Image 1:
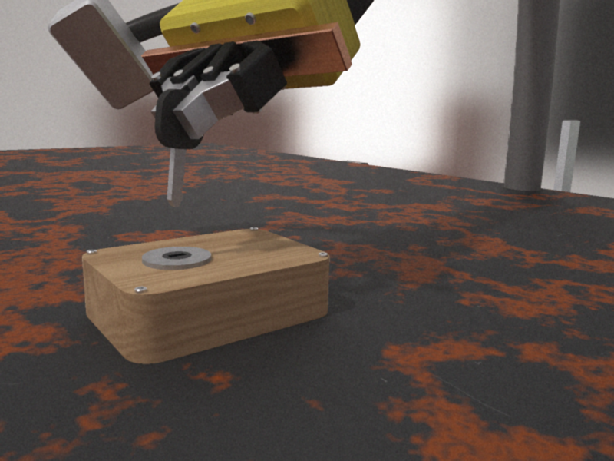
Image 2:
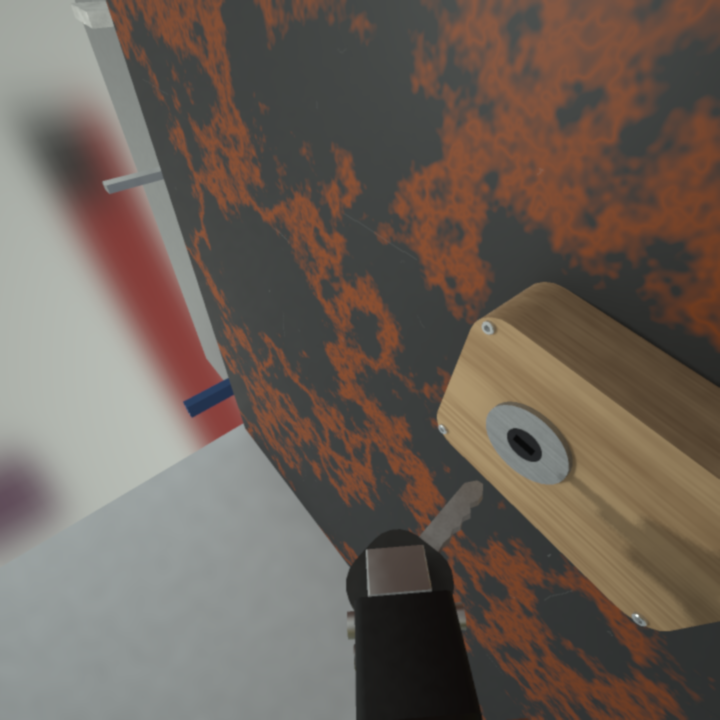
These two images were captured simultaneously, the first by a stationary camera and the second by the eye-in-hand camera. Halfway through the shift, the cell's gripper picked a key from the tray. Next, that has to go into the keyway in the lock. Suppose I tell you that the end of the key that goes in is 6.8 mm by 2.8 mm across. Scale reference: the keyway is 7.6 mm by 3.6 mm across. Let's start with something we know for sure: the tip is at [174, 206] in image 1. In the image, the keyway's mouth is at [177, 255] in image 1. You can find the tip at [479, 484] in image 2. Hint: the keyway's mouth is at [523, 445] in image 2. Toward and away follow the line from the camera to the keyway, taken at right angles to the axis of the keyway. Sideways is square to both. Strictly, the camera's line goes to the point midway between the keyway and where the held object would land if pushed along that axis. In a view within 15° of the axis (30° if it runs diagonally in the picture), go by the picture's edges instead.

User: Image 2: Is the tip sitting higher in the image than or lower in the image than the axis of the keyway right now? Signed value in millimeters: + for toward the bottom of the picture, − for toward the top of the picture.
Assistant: 0
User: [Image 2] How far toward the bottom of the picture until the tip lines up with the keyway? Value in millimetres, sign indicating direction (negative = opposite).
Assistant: 0
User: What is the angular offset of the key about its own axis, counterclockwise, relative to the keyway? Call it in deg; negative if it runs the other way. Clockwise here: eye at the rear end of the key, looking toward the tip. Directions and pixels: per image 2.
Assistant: 17
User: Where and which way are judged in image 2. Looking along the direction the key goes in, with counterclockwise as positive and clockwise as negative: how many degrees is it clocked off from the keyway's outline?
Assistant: 17°
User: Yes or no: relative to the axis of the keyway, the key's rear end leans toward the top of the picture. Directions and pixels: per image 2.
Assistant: no
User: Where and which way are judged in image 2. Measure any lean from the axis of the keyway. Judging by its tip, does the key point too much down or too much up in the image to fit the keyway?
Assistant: up
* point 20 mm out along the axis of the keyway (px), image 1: [175, 210]
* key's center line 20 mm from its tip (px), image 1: [178, 160]
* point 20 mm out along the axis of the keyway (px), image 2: [484, 481]
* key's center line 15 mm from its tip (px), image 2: [450, 521]
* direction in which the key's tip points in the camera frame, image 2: [0.69, -0.53, 0.49]
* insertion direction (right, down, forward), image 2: [0.76, -0.46, 0.45]
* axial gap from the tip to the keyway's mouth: 22 mm
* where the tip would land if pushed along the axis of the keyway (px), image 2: [523, 444]
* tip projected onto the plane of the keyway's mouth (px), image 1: [176, 255]
